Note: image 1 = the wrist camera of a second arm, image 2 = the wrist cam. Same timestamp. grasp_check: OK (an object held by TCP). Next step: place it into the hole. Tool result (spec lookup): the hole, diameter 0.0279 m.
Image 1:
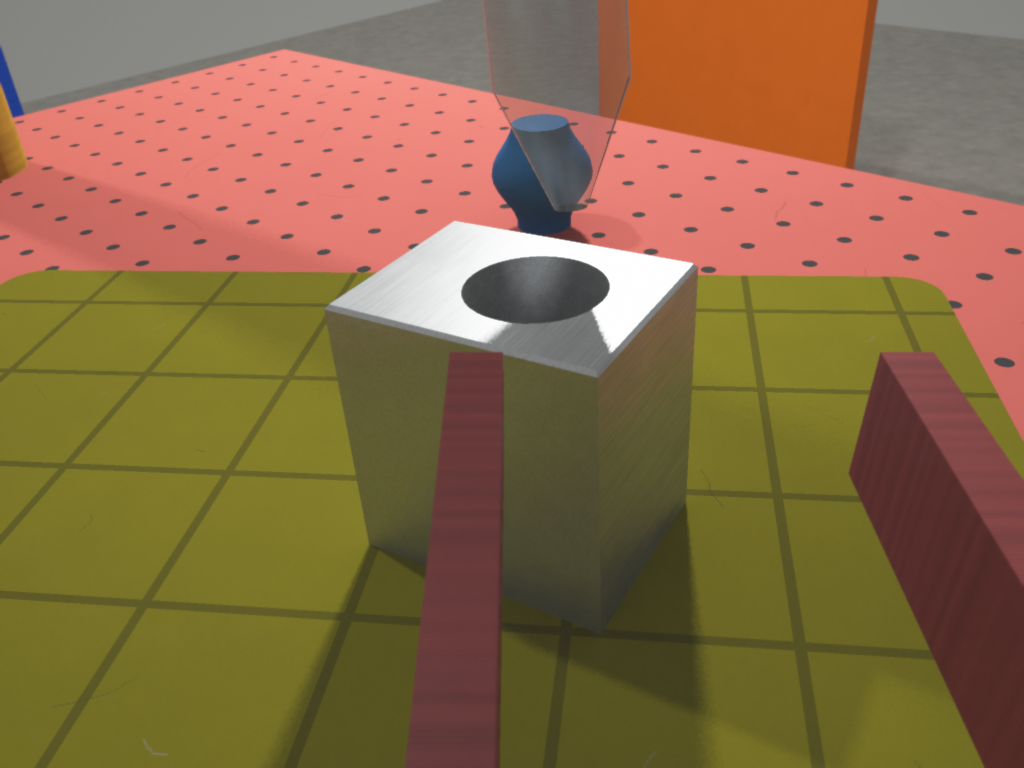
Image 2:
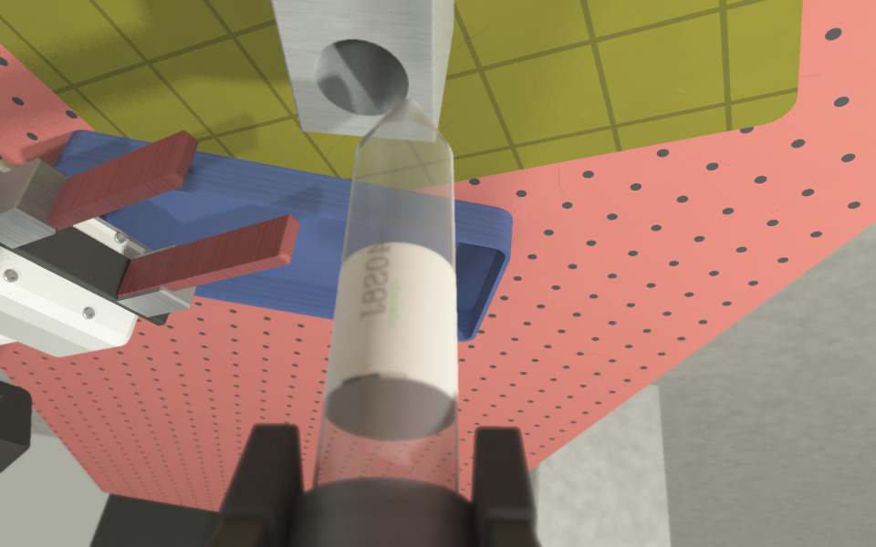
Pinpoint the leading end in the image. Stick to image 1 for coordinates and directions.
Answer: (570, 207)
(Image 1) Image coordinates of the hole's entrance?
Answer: (535, 287)
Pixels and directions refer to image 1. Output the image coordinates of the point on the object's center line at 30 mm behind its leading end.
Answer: (558, 42)
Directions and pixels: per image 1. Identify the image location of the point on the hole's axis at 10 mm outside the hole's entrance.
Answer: (532, 237)
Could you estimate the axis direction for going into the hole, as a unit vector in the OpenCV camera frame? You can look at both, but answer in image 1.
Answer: [0.06, 0.84, 0.54]
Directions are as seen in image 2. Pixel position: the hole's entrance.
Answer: (361, 79)
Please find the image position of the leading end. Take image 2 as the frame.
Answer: (407, 107)
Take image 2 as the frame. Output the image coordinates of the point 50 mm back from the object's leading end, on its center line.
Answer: (400, 237)
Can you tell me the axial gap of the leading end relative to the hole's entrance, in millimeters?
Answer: 10.1 mm
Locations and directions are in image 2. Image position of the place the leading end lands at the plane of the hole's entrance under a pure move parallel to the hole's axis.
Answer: (412, 83)
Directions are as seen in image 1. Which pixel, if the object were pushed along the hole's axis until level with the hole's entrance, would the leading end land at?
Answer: (572, 255)
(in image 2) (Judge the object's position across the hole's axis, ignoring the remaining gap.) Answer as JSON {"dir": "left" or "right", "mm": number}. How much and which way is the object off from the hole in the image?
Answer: {"dir": "right", "mm": 14.6}
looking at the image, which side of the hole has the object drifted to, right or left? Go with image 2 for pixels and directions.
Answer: right
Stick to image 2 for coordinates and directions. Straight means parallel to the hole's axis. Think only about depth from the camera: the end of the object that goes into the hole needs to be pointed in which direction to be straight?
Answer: Toward the camera
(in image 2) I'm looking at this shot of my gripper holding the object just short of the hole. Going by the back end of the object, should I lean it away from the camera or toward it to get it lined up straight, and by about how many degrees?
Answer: Away from the camera, 8°
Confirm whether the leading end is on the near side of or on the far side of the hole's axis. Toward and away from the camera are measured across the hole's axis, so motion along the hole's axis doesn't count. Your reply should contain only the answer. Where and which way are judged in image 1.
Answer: Far side
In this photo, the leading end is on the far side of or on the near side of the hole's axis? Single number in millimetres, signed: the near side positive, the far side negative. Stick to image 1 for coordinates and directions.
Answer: -13.1
